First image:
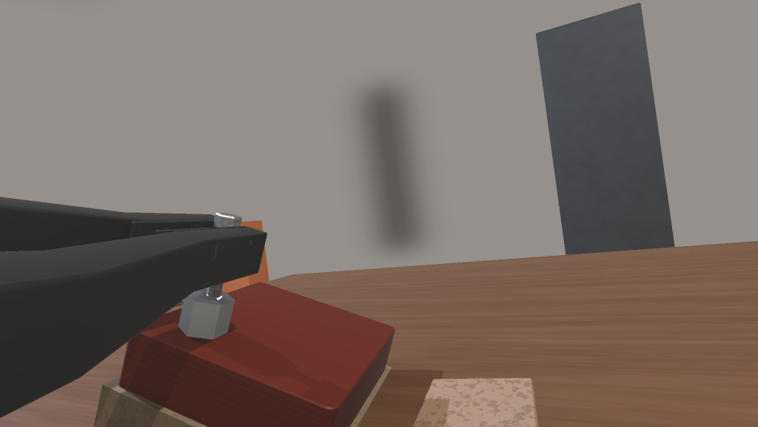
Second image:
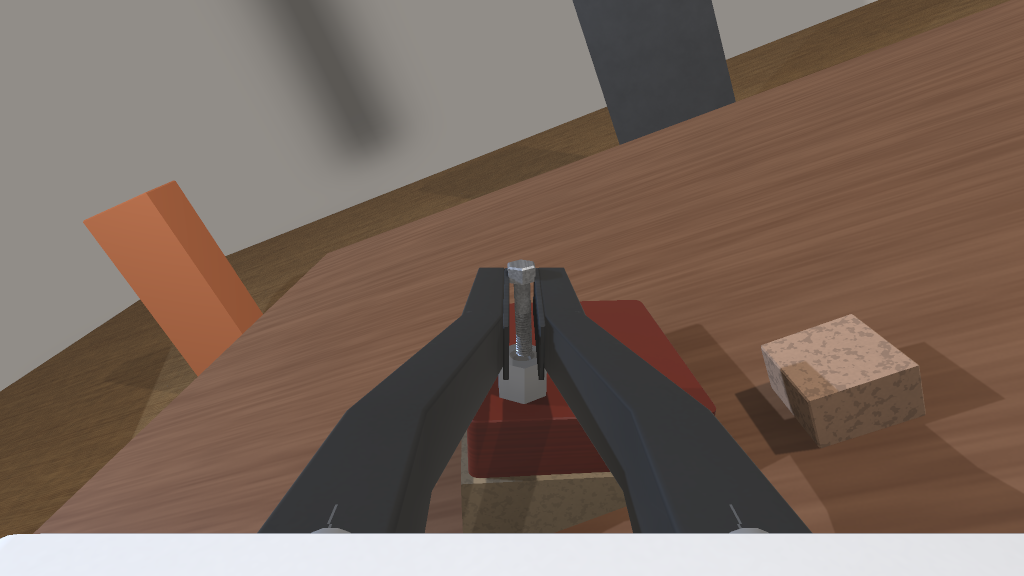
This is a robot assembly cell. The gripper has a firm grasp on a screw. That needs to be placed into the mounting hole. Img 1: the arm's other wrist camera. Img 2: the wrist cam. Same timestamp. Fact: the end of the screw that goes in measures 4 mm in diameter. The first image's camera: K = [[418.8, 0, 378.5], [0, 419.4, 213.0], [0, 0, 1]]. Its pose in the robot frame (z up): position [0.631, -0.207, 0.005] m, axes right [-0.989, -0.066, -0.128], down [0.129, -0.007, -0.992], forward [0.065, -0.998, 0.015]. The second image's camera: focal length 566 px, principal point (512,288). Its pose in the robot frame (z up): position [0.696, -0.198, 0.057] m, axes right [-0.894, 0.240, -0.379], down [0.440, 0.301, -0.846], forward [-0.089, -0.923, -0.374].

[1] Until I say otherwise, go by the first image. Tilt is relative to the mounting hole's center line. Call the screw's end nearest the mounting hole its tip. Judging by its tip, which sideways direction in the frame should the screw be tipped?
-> Left

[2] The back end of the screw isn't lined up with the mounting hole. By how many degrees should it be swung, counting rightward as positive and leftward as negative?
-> +2°

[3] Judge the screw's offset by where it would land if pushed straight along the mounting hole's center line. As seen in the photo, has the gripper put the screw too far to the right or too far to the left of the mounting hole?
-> It has put it too far to the right.

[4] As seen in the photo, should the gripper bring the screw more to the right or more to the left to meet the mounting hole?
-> It should bring it more to the left.
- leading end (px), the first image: (213,295)
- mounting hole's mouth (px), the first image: (210,296)
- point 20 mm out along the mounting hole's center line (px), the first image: (226,227)
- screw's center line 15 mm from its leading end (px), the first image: (223,243)
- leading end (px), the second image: (524,353)
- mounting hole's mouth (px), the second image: (522,354)
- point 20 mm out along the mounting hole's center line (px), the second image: (522,278)
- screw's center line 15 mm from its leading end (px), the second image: (522,297)
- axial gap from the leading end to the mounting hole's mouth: 0 mm
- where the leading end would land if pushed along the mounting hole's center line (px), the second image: (524,354)
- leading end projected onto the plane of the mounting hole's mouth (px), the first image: (213,296)
